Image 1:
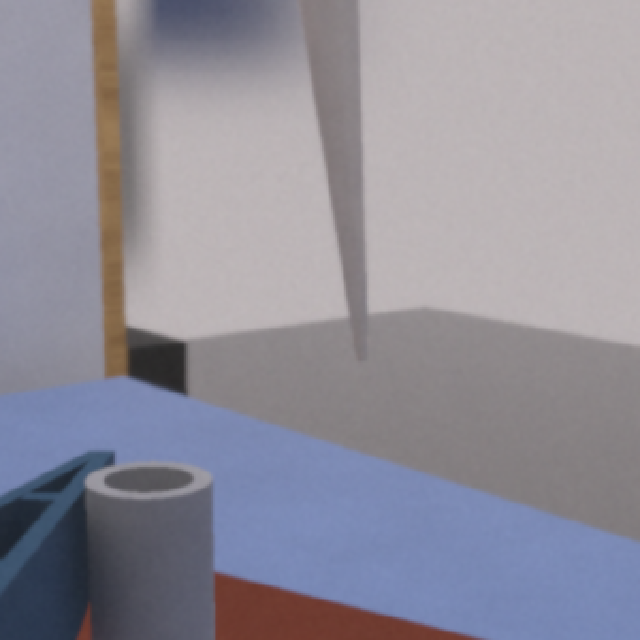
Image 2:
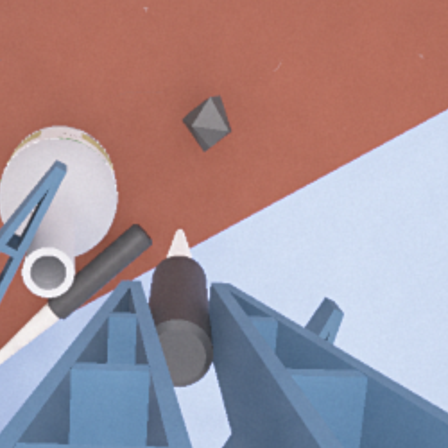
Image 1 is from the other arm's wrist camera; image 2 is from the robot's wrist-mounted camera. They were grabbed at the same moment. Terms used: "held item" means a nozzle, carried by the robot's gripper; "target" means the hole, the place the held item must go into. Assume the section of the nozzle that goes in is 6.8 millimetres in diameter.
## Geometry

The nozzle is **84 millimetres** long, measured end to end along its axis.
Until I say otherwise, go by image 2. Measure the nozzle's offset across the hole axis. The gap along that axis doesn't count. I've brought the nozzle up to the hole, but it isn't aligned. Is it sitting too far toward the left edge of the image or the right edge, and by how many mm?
The right edge, 29.6 mm
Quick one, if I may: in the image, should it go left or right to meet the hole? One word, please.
left
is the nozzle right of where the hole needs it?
yes
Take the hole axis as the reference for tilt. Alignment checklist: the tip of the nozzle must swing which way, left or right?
left
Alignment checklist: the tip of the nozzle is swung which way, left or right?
right
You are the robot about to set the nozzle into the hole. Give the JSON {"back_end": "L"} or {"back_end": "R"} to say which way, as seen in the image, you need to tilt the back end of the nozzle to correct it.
{"back_end": "R"}
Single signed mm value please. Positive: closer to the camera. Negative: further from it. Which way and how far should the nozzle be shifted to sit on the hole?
-7.7
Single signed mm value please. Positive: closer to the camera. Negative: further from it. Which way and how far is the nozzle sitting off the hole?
7.7
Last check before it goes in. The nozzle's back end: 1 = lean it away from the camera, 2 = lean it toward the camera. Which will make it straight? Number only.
1
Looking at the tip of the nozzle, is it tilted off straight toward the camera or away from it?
Away
